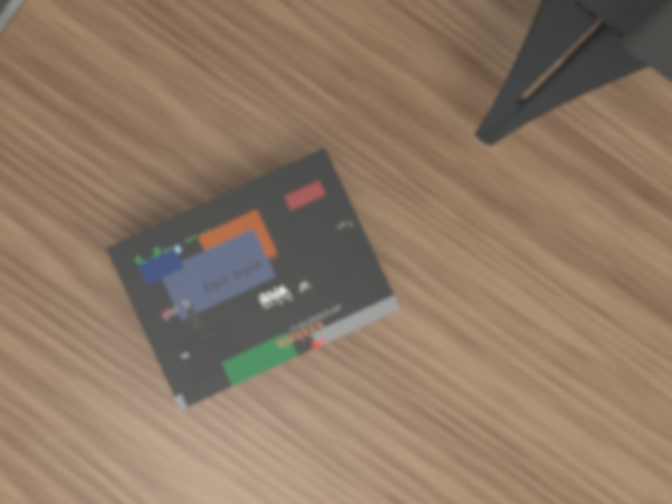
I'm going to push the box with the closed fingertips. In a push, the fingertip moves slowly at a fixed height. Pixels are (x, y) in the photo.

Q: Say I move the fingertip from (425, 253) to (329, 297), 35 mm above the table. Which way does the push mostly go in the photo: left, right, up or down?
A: left

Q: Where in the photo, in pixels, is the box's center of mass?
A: (249, 280)

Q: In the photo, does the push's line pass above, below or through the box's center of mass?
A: Below it

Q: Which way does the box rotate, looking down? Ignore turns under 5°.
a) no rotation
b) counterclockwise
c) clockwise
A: c
